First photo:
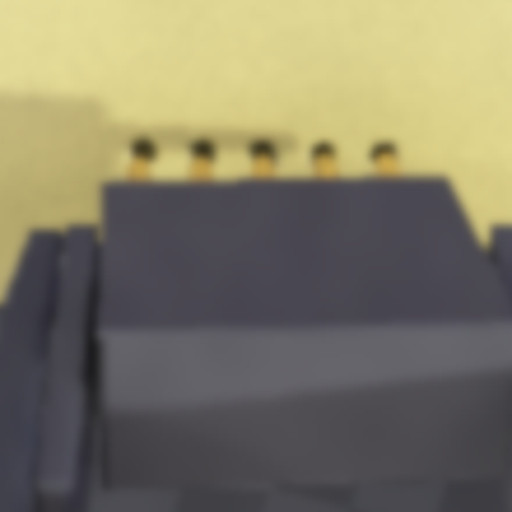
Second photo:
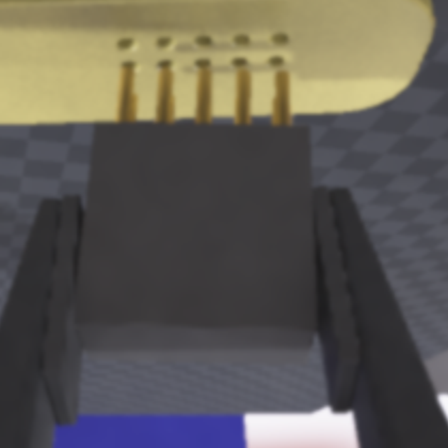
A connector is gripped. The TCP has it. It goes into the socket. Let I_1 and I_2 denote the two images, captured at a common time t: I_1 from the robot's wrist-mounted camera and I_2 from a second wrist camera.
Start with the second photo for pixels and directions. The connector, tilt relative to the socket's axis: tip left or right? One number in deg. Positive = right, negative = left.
+4.3
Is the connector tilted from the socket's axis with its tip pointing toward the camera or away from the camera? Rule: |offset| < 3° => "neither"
Away
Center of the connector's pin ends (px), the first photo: [262, 197]
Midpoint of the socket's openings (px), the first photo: [262, 183]
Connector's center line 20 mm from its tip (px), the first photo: [285, 295]
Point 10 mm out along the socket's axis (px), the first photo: [263, 212]
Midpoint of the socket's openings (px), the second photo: [203, 54]
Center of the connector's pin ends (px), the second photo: [205, 86]
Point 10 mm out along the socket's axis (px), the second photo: [206, 118]
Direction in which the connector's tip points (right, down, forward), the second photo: [0.02, -0.89, 0.45]
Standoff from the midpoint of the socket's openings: 5.1 mm
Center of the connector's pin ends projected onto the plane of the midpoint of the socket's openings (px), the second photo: [203, 54]
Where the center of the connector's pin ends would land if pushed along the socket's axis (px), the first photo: [262, 182]
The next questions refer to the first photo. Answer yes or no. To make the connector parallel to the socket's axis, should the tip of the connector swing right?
Yes
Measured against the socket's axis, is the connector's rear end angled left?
No
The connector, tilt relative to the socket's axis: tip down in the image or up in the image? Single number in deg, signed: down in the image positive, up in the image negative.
-7.0
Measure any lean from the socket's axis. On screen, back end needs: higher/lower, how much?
Higher, 7.0°
